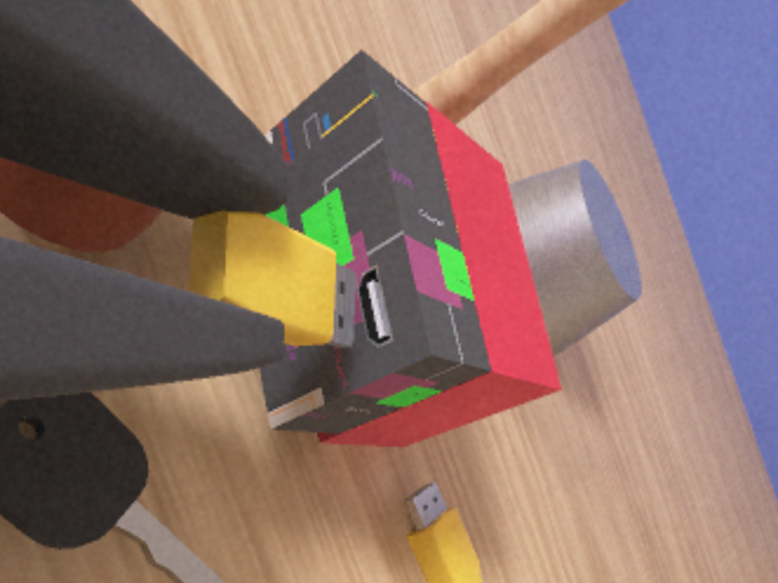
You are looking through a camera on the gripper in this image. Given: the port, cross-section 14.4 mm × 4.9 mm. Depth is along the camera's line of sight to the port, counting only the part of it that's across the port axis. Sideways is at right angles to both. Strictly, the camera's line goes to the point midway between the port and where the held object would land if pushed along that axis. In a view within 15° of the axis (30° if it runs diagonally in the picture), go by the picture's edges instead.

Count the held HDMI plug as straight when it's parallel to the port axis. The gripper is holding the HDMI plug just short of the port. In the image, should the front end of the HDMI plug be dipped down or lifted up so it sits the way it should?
up

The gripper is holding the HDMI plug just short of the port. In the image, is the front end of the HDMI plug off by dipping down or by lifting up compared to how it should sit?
down

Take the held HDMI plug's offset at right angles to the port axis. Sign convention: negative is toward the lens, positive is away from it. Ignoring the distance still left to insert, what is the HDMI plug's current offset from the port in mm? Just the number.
3.3

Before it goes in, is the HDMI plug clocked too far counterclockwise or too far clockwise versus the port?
clockwise

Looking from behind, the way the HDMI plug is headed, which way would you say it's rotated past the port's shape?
Clockwise.

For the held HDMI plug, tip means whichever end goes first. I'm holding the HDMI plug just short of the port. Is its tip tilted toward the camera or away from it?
Away from the camera.

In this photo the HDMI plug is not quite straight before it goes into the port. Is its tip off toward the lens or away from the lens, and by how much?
Away from the lens, 4°

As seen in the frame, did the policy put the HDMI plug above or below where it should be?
Below

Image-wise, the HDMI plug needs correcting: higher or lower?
Higher
